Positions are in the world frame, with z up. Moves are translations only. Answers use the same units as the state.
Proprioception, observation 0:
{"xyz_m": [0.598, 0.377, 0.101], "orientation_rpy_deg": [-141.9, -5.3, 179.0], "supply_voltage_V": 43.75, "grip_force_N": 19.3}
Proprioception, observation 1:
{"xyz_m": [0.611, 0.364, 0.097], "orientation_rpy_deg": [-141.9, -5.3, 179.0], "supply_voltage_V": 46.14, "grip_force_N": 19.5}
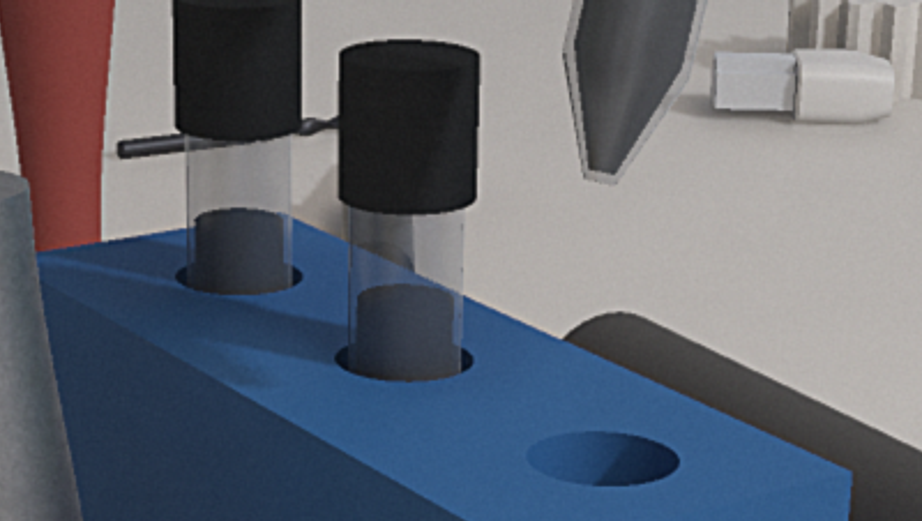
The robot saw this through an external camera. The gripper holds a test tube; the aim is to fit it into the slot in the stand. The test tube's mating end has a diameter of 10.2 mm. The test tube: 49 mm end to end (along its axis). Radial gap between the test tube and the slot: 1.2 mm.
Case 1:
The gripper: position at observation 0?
[0.598, 0.377, 0.101]
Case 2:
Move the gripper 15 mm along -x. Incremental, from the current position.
[-0.015, 0.000, 0.000]
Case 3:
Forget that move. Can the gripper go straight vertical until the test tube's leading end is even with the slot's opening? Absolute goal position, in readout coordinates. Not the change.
[0.611, 0.364, 0.074]
